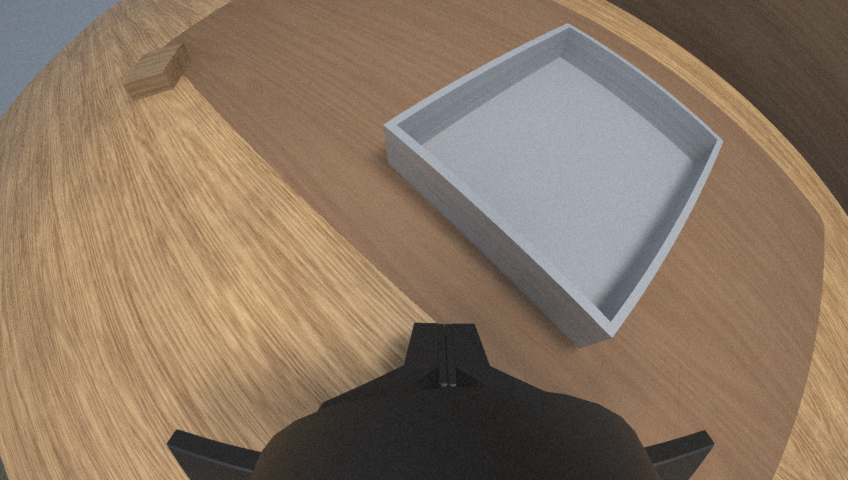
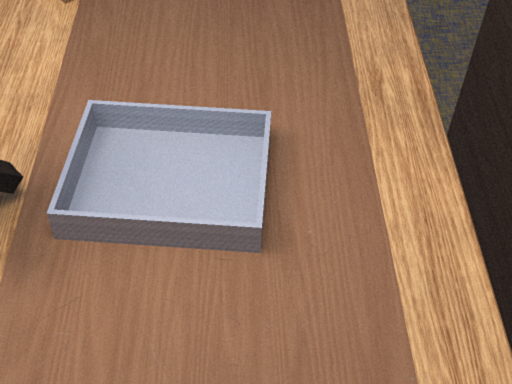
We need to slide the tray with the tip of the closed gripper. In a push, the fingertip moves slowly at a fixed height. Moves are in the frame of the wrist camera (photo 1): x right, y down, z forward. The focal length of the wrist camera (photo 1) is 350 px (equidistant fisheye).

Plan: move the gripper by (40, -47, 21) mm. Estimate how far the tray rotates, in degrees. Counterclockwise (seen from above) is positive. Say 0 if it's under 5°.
0

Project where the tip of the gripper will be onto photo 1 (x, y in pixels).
(538, 211)

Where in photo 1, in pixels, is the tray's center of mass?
(579, 151)

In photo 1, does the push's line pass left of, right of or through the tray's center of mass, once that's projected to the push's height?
Through it
